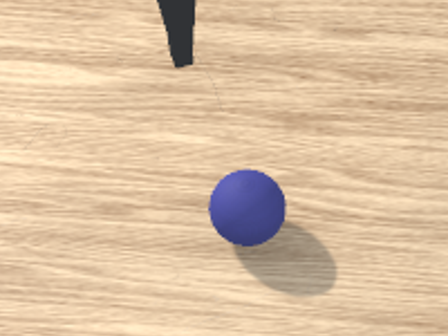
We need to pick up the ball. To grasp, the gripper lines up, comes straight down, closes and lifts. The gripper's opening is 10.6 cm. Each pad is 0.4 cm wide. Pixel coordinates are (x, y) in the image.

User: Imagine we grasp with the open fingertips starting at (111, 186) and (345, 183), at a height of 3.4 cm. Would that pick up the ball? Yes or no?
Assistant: No
